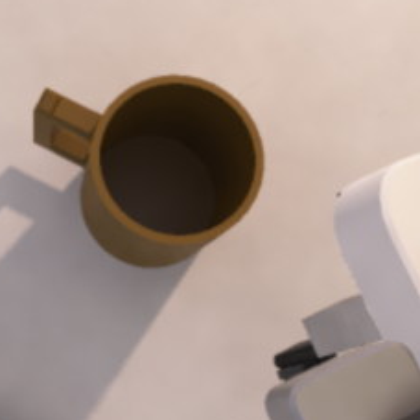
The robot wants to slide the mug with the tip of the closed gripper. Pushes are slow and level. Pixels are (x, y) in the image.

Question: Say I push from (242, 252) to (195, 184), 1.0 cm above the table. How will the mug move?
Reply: It slides, and turns counterclockwise by about 25° (seen from above).

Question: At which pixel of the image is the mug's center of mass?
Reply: (148, 176)

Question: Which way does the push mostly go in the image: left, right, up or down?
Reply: up
